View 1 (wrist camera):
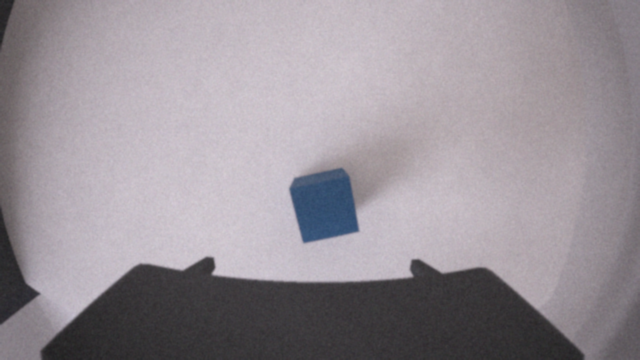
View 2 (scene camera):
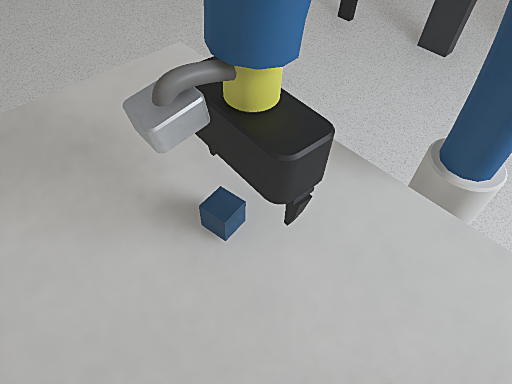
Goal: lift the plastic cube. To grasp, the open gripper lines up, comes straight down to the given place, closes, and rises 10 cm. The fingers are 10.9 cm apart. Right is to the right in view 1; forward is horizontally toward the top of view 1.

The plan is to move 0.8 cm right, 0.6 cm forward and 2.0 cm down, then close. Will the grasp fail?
Yes.

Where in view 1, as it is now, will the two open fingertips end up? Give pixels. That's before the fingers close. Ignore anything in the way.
[237, 239] and [411, 240]

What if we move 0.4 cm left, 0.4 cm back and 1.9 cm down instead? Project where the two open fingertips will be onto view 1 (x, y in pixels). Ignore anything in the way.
[221, 252] and [393, 255]

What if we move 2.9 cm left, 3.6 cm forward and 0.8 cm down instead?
[168, 196] and [361, 201]
